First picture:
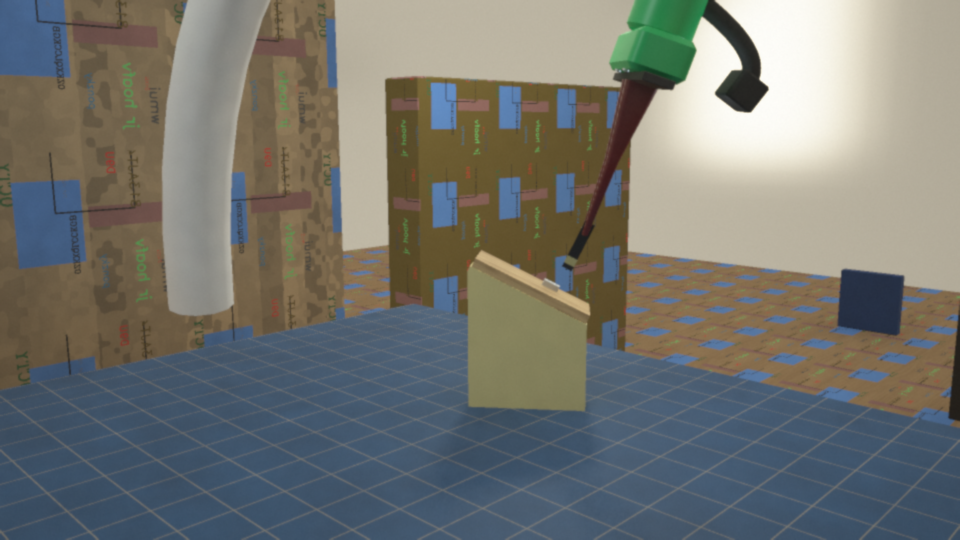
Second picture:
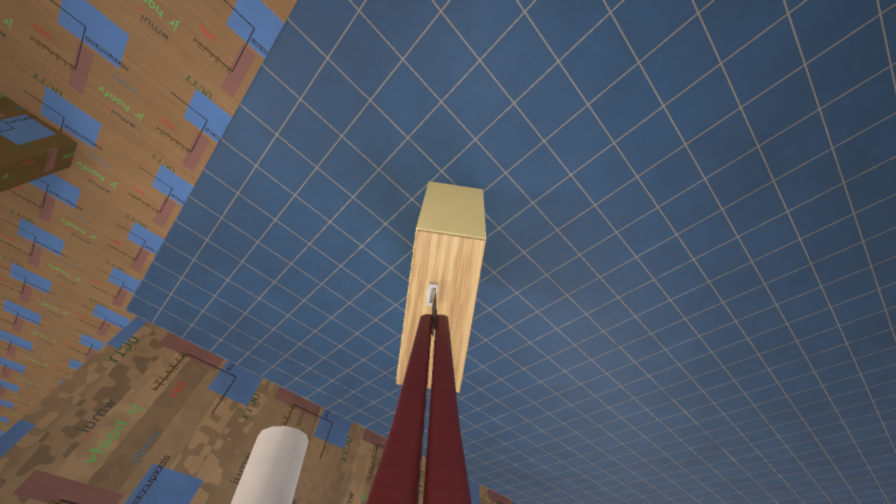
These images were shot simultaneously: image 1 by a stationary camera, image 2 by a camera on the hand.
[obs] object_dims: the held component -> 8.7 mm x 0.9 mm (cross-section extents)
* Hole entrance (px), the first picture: [552, 282]
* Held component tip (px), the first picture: [566, 268]
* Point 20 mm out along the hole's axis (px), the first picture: [563, 260]
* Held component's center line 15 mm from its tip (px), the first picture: [575, 252]
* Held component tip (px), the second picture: [433, 295]
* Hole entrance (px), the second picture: [431, 295]
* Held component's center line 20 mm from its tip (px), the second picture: [434, 308]
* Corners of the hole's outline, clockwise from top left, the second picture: [431, 287], [434, 288], [432, 303], [429, 302]
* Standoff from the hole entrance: 15.0 mm
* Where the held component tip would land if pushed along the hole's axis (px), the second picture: [434, 287]
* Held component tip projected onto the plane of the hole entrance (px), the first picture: [557, 285]
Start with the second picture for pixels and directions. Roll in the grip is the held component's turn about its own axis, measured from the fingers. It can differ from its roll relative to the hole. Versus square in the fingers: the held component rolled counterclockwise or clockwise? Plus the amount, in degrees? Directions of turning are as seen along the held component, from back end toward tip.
10° clockwise
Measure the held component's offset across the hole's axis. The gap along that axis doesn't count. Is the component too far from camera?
No
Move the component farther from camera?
Yes
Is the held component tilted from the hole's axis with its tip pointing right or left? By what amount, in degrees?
3° left
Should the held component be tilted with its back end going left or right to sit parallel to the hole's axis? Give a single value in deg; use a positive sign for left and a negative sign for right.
3
